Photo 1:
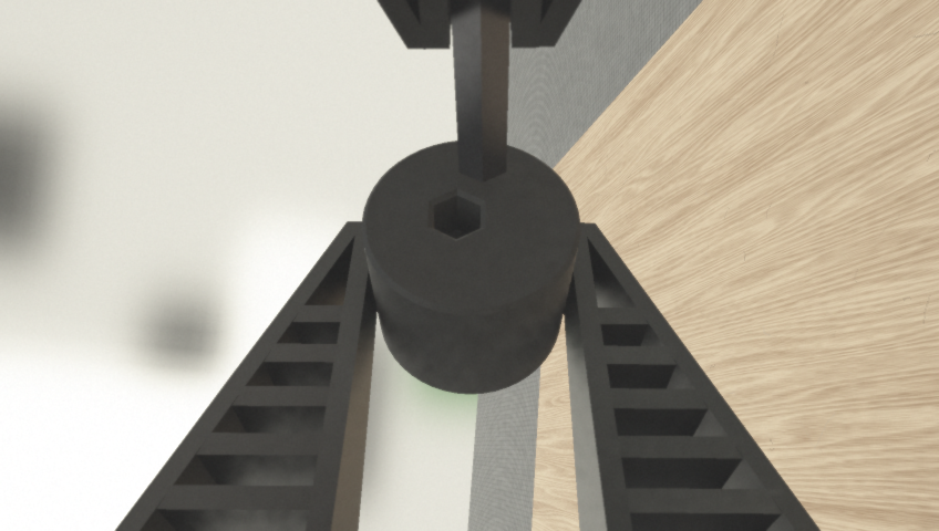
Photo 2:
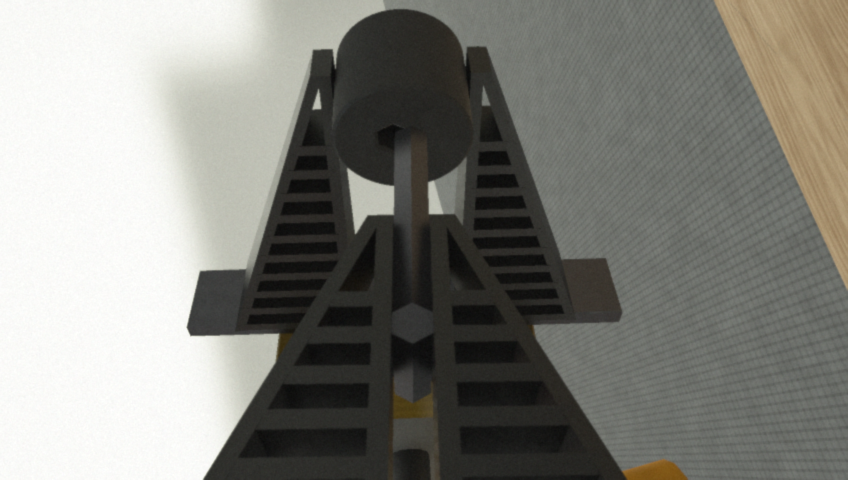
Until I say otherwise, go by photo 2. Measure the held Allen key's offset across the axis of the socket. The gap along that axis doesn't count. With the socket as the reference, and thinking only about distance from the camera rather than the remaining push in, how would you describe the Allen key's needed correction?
Further from the camera
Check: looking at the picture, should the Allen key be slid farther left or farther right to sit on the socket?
Farther left
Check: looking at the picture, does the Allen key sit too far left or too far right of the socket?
Too far right
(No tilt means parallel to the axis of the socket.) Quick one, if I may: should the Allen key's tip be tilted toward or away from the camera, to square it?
Toward
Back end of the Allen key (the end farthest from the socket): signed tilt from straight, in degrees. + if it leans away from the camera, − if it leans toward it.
-3°
